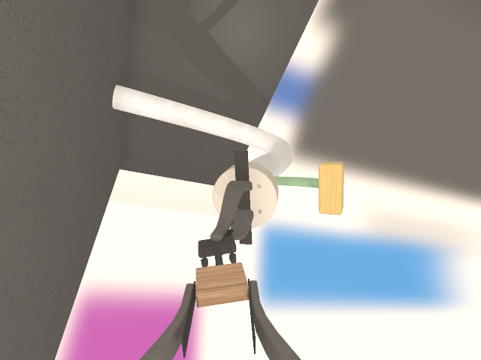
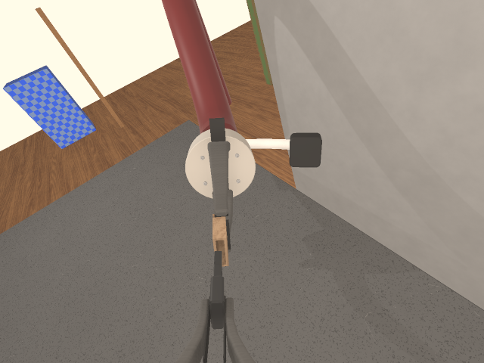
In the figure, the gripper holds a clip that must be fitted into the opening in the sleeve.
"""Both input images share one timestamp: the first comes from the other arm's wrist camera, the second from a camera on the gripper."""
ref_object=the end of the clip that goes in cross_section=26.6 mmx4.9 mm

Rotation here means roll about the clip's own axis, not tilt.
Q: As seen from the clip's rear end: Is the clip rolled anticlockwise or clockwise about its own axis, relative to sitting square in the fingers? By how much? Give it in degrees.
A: 1.7 degrees clockwise
